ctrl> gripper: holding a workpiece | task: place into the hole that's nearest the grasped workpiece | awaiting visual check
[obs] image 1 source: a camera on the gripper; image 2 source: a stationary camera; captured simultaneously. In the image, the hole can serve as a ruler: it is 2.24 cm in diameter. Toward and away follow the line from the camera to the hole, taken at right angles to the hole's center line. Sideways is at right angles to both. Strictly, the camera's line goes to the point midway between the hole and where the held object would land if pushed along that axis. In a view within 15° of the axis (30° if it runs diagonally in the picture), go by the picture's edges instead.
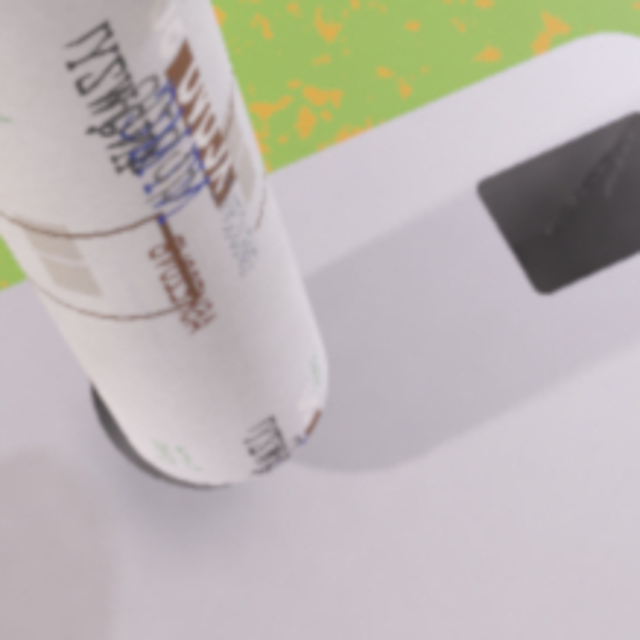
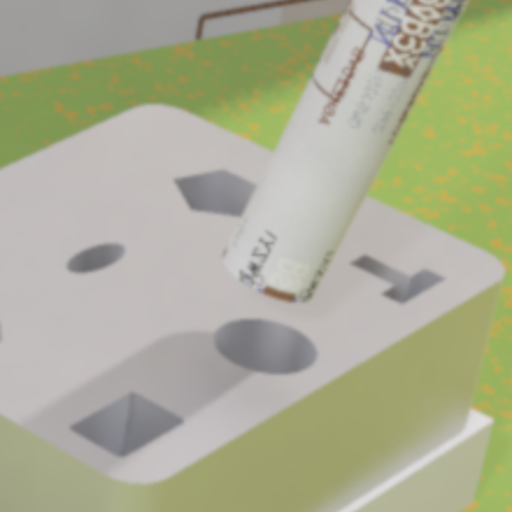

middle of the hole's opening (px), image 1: (196, 380)
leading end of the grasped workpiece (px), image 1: (217, 376)
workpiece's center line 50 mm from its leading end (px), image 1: (120, 169)
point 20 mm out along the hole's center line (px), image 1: (219, 325)
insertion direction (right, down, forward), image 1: [0.00, 0.45, 0.89]
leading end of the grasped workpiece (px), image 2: (268, 274)
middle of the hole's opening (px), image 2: (265, 346)
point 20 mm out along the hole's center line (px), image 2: (280, 267)
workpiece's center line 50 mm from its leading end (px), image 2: (369, 77)
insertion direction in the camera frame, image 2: [-0.04, 0.86, 0.50]
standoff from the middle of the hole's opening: 16.0 mm
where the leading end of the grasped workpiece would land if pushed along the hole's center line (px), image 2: (255, 336)
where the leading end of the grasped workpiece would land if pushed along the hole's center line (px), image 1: (199, 418)
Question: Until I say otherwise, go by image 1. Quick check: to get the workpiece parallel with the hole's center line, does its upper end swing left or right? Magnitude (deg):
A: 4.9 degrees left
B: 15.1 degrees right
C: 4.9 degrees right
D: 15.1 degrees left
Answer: B
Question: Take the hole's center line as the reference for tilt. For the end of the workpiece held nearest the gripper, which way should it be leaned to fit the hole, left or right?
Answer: right
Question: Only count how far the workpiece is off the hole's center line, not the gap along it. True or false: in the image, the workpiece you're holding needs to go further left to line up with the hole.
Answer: True
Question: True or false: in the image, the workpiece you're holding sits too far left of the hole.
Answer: False
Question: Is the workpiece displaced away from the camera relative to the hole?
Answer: No
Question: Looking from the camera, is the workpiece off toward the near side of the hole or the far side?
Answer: Near side
